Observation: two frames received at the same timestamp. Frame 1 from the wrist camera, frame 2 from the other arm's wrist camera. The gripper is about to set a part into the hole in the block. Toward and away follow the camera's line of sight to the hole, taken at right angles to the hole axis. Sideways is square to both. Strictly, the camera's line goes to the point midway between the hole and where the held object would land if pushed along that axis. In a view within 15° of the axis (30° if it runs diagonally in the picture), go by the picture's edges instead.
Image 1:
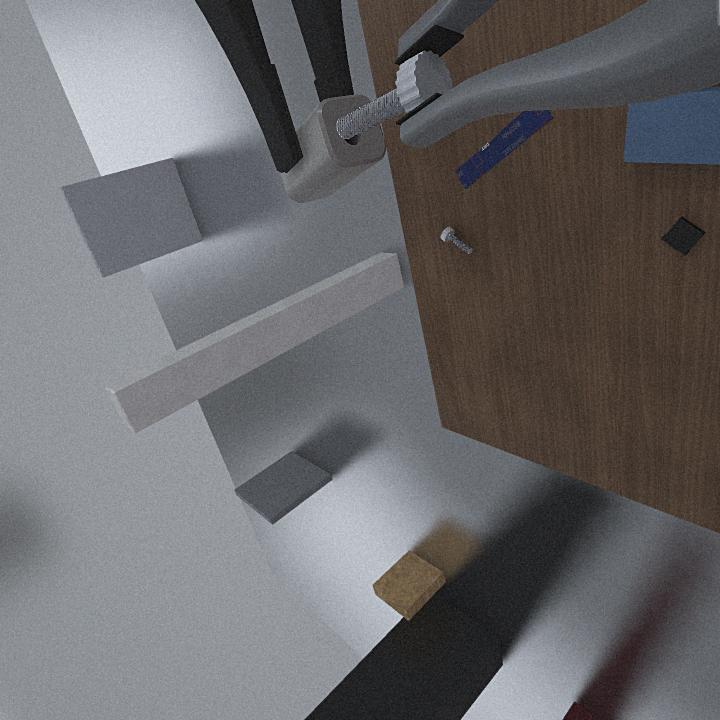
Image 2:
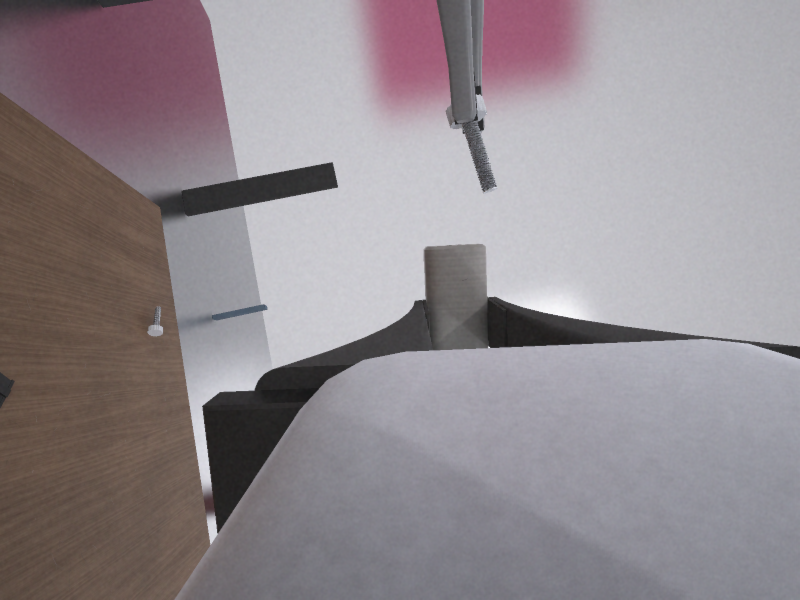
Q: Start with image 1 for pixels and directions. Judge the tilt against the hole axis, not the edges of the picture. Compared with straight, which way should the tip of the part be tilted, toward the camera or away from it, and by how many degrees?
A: Away from the camera, 11°
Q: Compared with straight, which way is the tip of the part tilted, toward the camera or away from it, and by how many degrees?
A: Toward the camera, 11°
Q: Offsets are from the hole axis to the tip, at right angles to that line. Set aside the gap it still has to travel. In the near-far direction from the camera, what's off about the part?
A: It's too near the camera.
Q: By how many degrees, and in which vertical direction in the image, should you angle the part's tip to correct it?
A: 11° down
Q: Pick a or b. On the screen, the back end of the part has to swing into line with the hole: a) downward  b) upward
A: b
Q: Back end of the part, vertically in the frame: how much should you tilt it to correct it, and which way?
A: 11°, up
